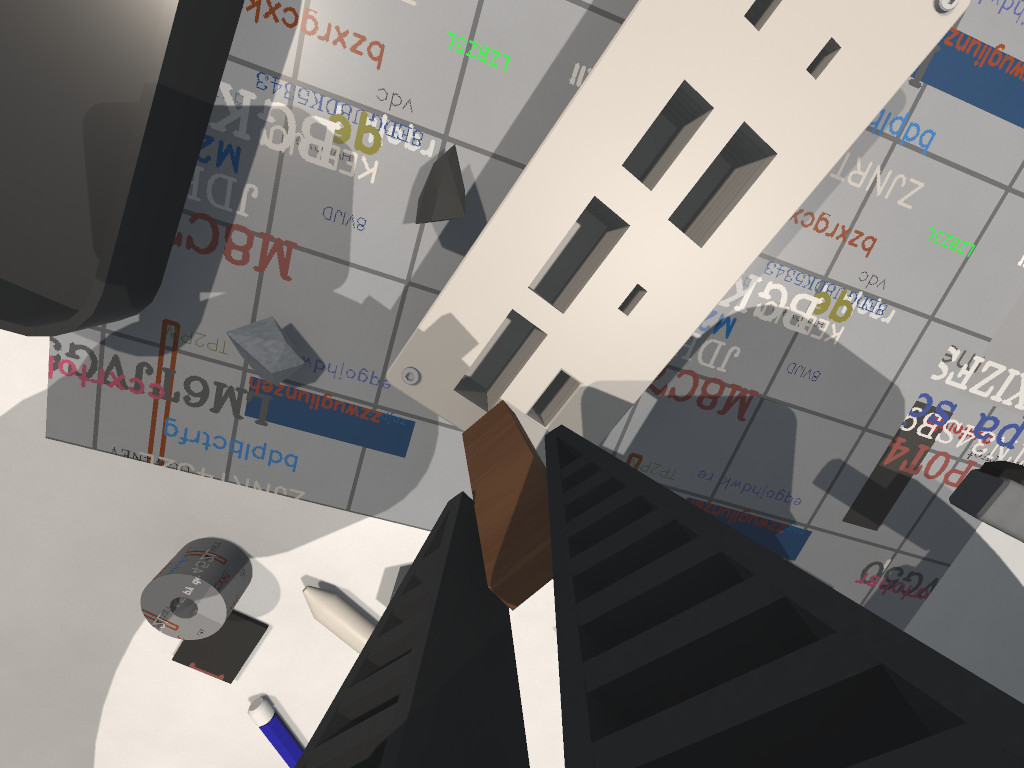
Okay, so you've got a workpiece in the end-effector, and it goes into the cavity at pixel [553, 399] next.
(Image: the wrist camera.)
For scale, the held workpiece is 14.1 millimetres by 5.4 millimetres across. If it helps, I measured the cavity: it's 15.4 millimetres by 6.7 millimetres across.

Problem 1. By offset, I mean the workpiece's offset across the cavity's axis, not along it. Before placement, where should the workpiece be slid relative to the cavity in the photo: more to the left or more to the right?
It should be slid more to the right.
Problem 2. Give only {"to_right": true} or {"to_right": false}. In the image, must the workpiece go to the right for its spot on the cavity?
{"to_right": true}
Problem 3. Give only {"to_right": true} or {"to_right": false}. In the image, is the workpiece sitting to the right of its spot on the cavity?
{"to_right": false}
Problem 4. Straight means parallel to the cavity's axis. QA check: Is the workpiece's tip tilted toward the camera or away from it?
The tip is tilted 3° away from the camera.
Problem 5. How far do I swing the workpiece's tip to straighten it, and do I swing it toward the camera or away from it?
3°, toward the camera
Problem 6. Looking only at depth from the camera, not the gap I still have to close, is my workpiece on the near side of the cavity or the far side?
It's on the far side.
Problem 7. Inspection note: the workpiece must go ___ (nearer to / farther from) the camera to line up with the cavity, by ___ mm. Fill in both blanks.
Nearer to, 1.0 mm
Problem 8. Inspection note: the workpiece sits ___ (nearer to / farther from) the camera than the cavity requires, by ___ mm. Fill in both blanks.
Farther from, 1.0 mm
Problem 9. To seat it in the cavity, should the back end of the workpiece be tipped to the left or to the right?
left
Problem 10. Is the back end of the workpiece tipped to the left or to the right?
right
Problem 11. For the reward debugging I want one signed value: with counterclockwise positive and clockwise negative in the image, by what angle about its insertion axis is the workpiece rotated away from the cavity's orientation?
-15°
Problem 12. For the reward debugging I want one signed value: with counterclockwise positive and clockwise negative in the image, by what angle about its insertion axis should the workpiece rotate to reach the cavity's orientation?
15°
